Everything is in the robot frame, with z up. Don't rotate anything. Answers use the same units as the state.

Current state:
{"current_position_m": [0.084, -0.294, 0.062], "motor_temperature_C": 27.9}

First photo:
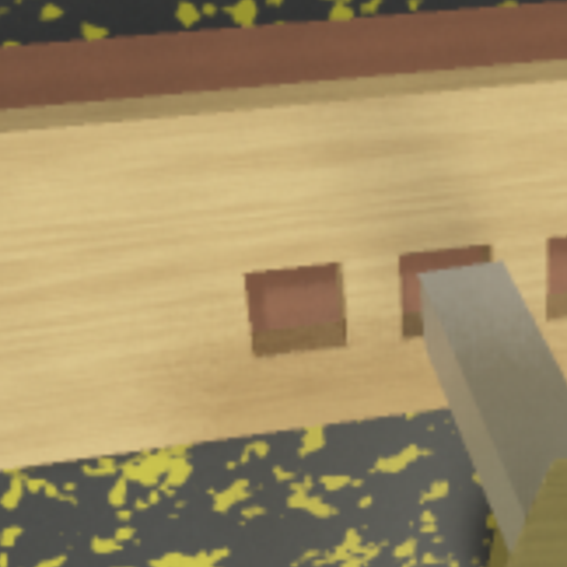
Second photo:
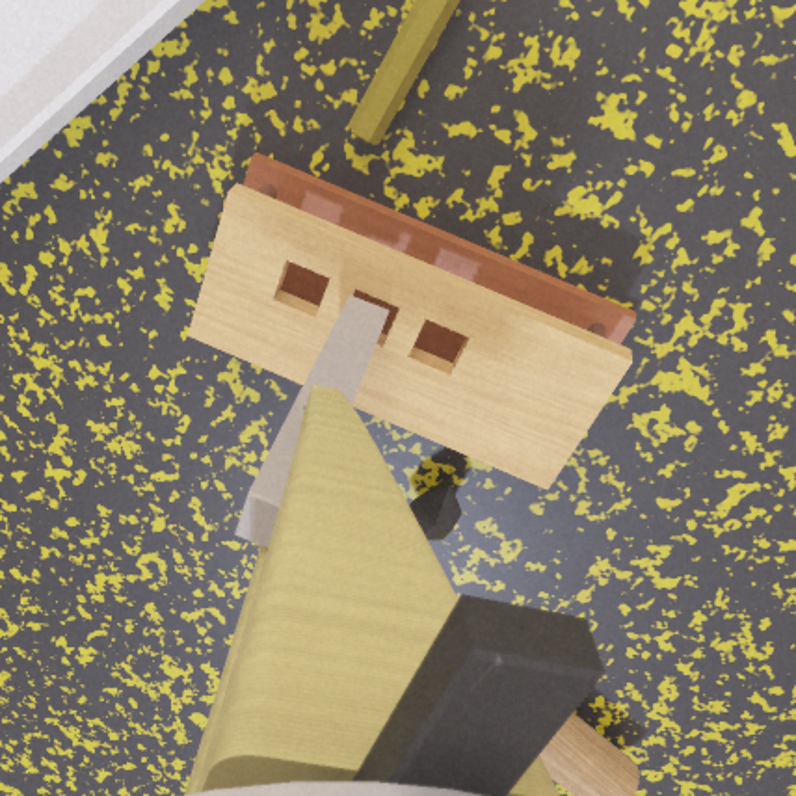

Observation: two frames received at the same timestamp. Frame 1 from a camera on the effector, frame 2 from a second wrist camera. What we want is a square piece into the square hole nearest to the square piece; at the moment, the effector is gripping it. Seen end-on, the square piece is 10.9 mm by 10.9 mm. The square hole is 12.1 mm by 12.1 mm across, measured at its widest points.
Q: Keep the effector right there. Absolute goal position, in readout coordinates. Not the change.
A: [0.084, -0.294, 0.062]
